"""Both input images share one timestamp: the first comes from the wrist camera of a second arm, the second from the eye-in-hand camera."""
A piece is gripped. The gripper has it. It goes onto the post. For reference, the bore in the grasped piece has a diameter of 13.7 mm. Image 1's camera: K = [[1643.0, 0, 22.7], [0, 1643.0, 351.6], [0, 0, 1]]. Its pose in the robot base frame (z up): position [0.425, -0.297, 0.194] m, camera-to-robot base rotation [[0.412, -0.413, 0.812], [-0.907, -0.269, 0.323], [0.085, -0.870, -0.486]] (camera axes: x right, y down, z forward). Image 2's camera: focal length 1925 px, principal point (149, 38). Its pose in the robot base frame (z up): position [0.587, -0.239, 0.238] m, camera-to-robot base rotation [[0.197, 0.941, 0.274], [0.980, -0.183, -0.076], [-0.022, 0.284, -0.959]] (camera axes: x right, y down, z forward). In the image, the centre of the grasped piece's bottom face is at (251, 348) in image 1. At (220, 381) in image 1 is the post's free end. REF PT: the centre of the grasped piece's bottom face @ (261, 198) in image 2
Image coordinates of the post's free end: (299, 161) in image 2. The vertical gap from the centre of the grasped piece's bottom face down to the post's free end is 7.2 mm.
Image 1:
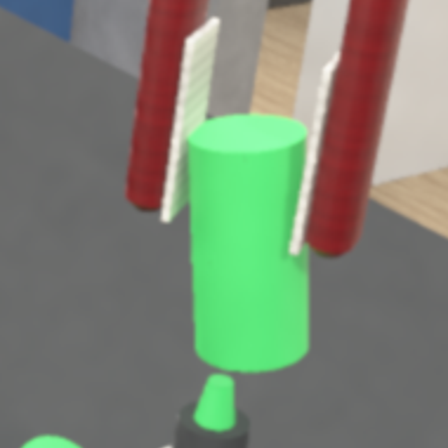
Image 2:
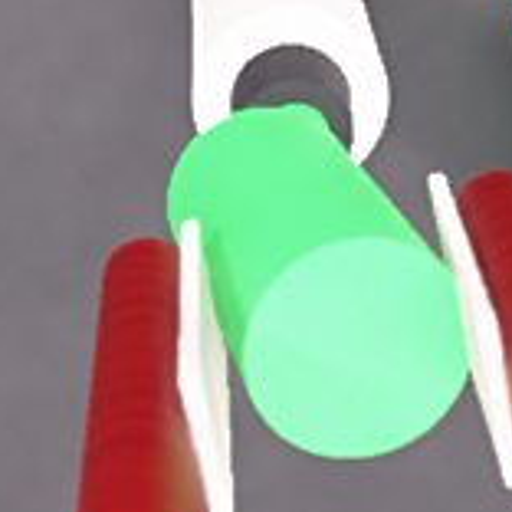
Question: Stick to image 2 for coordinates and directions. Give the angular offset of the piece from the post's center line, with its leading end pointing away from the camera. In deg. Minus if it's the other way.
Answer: 1
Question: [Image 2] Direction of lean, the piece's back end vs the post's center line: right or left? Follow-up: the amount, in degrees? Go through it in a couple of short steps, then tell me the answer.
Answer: Leading end at (261, 198)
30 mm back along its center line: (340, 320)
If it were straight, that would be at (274, 338)
The difference has a component of 68.0 px right
At about 12.92 px/mm, that's 68.0 / 12.92 = 5.3 mm
Its back end leans asin(5.3 / 30) = 10° that way, so its leading end points left
So: 10° right
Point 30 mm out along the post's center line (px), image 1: (249, 211)
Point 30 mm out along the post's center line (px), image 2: (319, 288)
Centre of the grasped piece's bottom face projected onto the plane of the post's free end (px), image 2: (259, 170)
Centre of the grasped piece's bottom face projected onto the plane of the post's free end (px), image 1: (245, 387)
